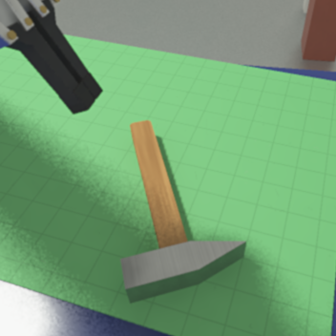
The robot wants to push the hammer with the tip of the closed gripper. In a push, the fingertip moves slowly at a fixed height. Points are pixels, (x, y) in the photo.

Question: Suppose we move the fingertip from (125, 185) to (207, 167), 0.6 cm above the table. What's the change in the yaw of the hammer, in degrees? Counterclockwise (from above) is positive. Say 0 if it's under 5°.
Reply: -37
